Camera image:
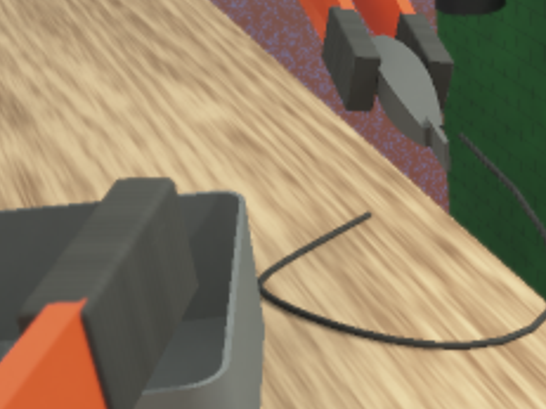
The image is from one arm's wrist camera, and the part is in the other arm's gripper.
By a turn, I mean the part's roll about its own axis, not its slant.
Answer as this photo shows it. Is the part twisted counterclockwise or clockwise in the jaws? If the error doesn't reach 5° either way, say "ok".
counterclockwise

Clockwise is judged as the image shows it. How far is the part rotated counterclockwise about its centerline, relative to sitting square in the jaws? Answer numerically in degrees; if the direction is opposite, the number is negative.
15.2

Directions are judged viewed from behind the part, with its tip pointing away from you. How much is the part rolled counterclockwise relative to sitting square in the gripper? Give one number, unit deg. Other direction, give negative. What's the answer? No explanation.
-15.2

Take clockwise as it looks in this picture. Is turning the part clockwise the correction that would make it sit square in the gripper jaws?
yes
